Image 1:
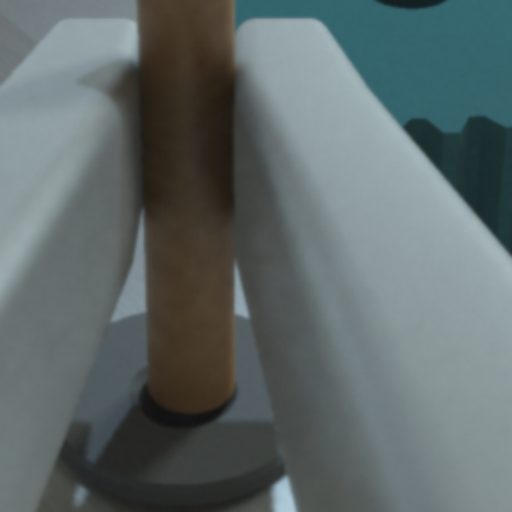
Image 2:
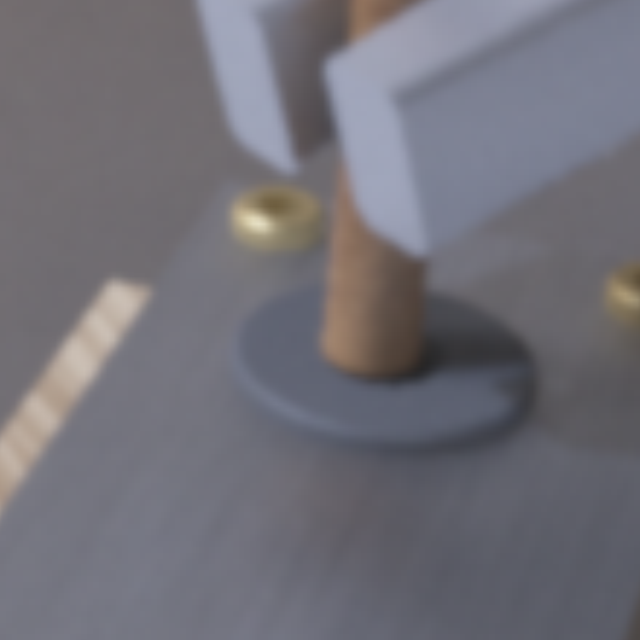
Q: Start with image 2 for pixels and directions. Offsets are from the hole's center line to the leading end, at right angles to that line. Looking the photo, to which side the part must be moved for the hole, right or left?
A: Right
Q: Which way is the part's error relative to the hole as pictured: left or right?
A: Left
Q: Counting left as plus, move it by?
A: -0.9 mm
